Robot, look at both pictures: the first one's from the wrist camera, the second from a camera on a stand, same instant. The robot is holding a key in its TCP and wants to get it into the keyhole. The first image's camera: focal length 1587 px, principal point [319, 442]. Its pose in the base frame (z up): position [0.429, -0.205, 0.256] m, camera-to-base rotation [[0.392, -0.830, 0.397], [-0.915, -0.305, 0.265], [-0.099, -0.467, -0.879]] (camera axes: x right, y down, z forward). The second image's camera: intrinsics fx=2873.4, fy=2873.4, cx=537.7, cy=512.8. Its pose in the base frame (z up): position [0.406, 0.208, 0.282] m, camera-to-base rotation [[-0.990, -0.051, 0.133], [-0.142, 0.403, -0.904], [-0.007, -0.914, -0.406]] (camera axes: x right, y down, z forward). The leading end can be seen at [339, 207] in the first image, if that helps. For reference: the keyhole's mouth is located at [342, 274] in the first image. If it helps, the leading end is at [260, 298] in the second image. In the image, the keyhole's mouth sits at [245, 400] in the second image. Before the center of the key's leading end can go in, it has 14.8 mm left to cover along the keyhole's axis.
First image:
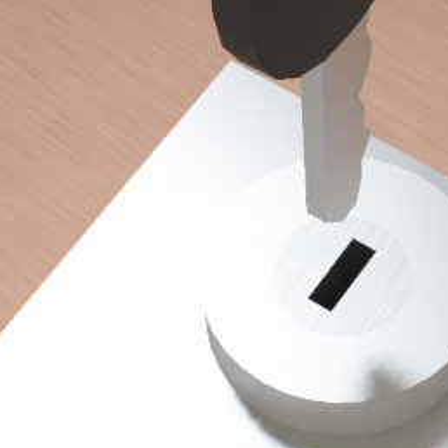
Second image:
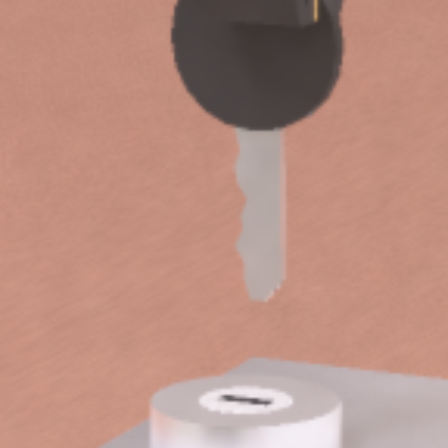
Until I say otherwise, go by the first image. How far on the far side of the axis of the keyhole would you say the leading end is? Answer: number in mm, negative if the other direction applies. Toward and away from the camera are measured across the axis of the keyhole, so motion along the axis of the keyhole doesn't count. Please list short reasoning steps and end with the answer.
The first image: leading end at [339, 207], keyhole at [342, 274]
The second image: leading end at [260, 298], keyhole at [245, 400]
Let g be the gap along the axis, d the offset away from the first image's camera, and s the offset to the right in the first image
s ≈ -0.2 mm
In the first image it looks 5.7 mm out along the axis: 0.51 g + 0.86 d = 5.7
In the second image it looks 14.3 mm out along the axis: 0.96 g - 0.04 d + 0.27 s = 14.3
Solving: g = 14.9 mm, d = -2.2 mm
Final answer: -2.2

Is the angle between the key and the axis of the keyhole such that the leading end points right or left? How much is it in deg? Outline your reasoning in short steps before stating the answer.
Leading end at [339, 207]
20 mm back along its center line: [338, 56]
If it were straight, that would be at [340, 58]
The difference has a component of 2.0 px left
At about 13.52 px/mm, that's 2.0 / 13.52 = 0.1 mm
Its tail end leans asin(0.1 / 20) = 0° that way
Final answer: 0 degrees

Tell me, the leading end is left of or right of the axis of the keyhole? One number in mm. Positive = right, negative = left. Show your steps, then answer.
Leading end at [339, 207], keyhole at [342, 274]
Gap along the axis ≈ 14.8 mm
Pushed straight in, it lands at [339, 294]
Its miss has a component of 2.6 px left
Scale that way ≈ 10.62 px/mm
Offset = 2.6 / 10.62 = 0.2 mm
Final answer: -0.2
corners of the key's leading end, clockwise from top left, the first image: [336, 193], [356, 203], [342, 221], [323, 211]
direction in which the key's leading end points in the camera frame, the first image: [0.02, 0.43, 0.90]
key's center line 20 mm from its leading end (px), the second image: [258, 158]
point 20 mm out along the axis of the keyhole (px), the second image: [244, 263]
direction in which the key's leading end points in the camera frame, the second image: [-0.02, 0.95, 0.32]
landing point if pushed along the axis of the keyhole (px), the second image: [260, 400]

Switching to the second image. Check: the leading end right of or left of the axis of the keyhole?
right

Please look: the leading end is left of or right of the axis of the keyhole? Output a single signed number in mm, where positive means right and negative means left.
2.1
